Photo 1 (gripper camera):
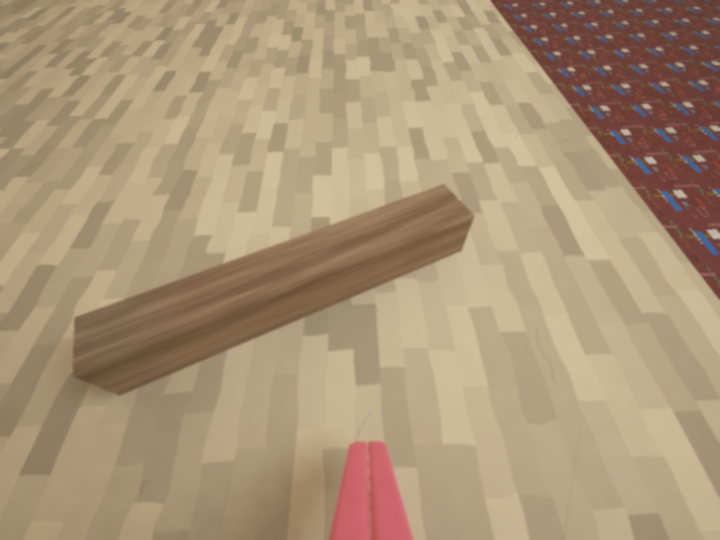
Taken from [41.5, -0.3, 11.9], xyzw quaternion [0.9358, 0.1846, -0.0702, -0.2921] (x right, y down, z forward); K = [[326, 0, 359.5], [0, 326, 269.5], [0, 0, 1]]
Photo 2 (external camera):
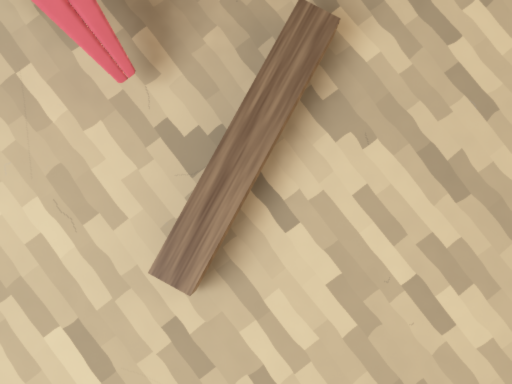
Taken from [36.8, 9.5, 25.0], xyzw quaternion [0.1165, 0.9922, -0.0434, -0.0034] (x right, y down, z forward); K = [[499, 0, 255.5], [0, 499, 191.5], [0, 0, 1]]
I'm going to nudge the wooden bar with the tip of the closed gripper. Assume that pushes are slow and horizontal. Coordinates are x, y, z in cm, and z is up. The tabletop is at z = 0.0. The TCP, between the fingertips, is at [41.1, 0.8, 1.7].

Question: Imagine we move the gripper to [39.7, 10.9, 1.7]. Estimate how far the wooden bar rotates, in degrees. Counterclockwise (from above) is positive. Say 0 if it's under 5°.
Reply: 15
